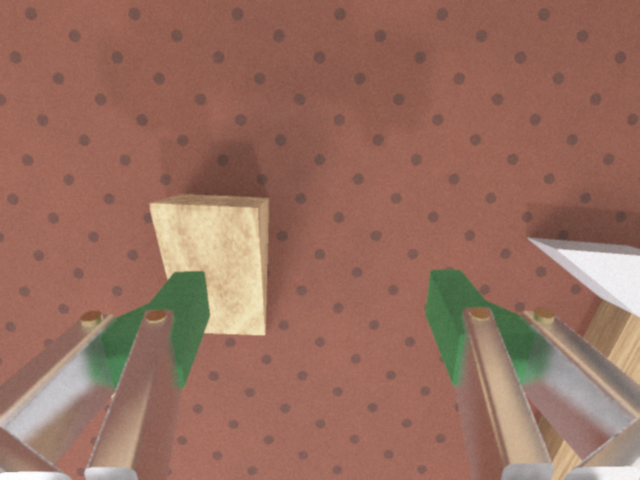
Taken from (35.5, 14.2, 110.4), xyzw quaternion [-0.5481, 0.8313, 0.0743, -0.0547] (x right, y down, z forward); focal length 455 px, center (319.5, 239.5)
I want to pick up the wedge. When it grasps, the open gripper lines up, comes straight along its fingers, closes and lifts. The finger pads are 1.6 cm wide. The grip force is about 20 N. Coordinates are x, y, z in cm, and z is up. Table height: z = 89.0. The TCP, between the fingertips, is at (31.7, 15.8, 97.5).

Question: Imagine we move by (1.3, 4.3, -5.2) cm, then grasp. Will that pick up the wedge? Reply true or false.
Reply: false
